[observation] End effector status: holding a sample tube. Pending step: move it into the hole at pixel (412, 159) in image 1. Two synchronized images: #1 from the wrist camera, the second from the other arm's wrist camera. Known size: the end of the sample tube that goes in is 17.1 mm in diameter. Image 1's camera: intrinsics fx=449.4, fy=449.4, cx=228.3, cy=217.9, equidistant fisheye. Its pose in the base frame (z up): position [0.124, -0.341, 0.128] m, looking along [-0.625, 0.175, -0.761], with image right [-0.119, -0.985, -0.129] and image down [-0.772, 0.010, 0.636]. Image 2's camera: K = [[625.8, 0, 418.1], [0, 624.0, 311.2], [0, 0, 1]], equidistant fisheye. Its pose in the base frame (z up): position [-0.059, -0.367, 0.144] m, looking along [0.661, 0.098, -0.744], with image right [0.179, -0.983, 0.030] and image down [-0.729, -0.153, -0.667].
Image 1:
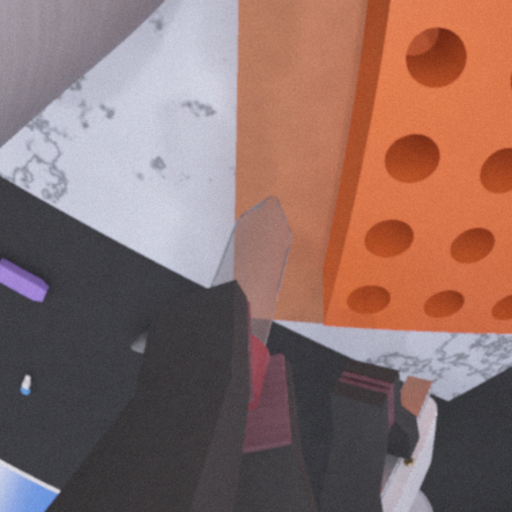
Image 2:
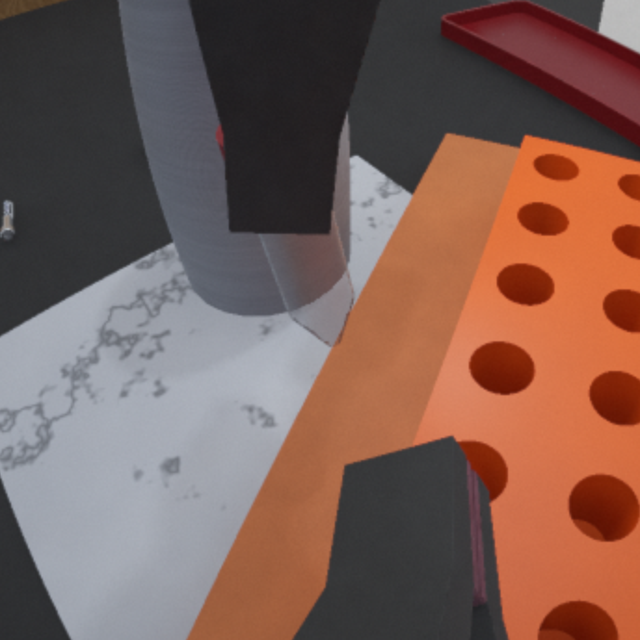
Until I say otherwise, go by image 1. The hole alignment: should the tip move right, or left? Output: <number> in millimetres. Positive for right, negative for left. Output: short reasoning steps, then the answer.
Tip at (272, 201), hole at (412, 159)
Gap along the axis ≈ 10.4 mm
Pushed straight in, it lands at (274, 181)
Its miss has a component of 141.1 px left
Scale that way ≈ 3.07 px/mm
Offset = 141.1 / 3.07 = 46.0 mm
Answer: 46.0
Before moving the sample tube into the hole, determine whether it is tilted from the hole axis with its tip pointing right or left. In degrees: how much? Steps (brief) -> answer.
Tip at (272, 201)
30 mm back along its center line: (251, 270)
If it were straight, that would be at (266, 270)
The difference has a component of 15.3 px left
At about 3.72 px/mm, that's 15.3 / 3.72 = 4.1 mm
Its back end leans asin(4.1 / 30) = 8° that way, so its tip points right
Answer: right, 8°
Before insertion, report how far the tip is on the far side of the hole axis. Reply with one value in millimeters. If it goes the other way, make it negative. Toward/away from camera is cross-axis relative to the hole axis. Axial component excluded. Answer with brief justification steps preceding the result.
Image 1: tip at (272, 201), hole at (412, 159)
Image 2: tip at (333, 340), hole at (502, 367)
Let g be the gap along the axis, d the offset away from image 1's camera, and s the offset to the right in image 1
s ≈ -46.0 mm
In image 1 it looks -3.2 mm out along the axis: 0.57 g + 0.79 d + 0.23 s = -3.2
In image 2 it looks -2.9 mm out along the axis: 0.61 g - 0.77 d + 0.18 s = -2.9
Solving: g = 10.8 mm, d = 1.6 mm
Answer: 1.6
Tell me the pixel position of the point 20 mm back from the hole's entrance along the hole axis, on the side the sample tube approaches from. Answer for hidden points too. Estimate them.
(426, 196)
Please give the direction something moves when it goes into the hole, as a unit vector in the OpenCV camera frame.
[0.13, -0.64, 0.76]
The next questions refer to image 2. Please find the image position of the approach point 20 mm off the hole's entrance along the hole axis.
(512, 320)
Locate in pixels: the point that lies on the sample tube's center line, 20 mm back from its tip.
(316, 287)
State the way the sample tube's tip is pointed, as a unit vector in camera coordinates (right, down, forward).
[0.11, 0.67, 0.73]
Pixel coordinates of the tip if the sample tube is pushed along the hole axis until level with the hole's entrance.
(336, 364)
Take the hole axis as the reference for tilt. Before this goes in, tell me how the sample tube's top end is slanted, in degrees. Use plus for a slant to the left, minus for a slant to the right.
+8°
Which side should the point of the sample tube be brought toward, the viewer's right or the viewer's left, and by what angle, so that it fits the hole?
The viewer's left, 8°
